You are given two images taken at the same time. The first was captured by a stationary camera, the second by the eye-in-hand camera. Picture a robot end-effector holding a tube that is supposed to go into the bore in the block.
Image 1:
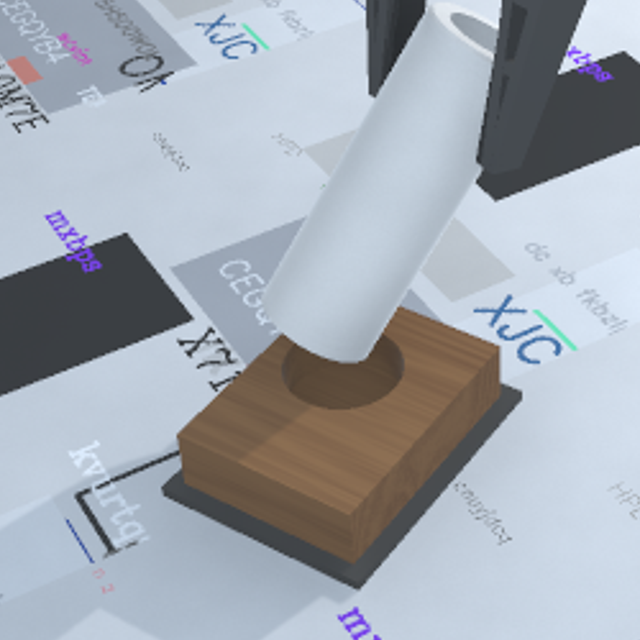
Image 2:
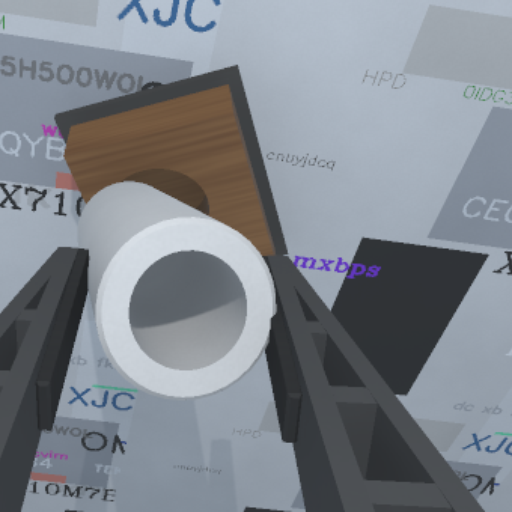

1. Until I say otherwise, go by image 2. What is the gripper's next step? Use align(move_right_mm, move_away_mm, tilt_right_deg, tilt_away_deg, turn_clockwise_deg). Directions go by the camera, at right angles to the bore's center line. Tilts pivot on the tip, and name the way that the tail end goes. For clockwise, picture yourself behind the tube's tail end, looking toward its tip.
align(9.3, -1.8, -8, 32, 0)
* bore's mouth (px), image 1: (343, 366)
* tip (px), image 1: (315, 323)
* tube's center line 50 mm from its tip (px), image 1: (405, 173)
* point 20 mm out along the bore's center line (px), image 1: (338, 310)
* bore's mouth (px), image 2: (158, 210)
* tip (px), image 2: (128, 233)
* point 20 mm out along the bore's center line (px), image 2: (157, 250)
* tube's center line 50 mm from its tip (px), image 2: (152, 263)
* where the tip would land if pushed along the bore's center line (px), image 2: (130, 212)
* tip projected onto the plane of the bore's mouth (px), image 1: (318, 351)
